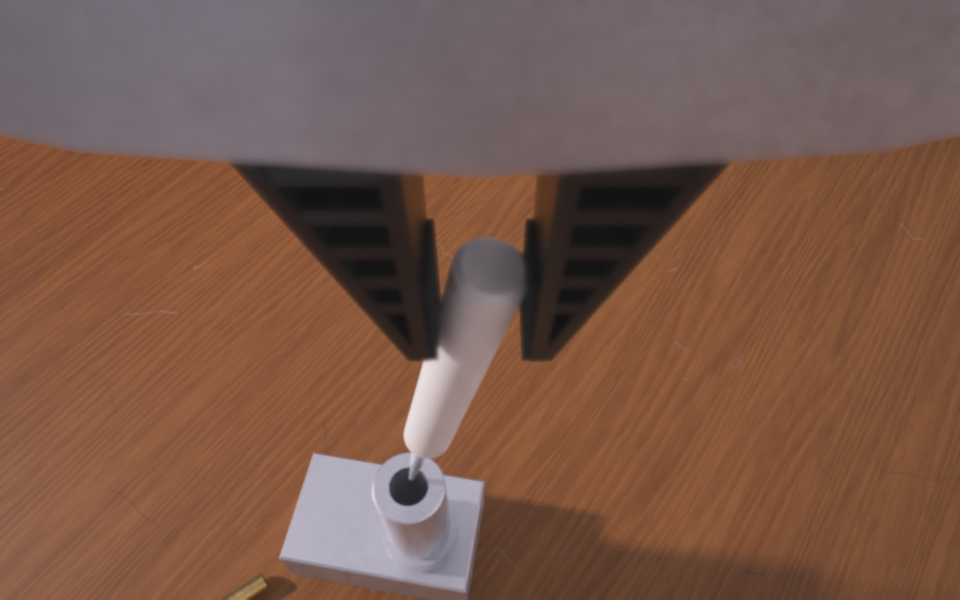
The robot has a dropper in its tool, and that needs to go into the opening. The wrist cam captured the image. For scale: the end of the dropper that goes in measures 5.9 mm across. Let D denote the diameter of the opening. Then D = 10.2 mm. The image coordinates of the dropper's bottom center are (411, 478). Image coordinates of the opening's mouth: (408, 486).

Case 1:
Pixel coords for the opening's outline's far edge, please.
(404, 468)
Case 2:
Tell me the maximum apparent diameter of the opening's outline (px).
41 px
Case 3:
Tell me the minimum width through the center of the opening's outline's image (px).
38 px
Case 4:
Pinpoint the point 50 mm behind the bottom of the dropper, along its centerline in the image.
(436, 413)
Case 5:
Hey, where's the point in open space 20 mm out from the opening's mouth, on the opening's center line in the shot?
(401, 457)
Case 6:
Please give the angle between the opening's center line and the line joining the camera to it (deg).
20°
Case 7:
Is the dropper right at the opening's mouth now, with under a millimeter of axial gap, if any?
Yes
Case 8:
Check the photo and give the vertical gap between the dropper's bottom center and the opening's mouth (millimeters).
0.3 mm
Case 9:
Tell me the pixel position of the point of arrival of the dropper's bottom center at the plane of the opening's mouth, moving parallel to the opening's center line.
(411, 478)
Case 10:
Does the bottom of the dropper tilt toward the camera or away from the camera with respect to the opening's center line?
Away
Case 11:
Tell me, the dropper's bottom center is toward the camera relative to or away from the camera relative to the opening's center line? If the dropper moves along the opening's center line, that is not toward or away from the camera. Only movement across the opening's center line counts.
Away
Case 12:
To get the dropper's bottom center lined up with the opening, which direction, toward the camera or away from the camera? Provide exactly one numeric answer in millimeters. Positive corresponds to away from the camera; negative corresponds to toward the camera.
-1.8
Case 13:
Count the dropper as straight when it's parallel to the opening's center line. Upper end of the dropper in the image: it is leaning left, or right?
right
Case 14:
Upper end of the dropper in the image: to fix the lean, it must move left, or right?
left
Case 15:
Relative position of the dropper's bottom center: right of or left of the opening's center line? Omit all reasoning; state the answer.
Right
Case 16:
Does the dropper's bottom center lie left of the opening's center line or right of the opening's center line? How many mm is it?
Right, 1.2 mm
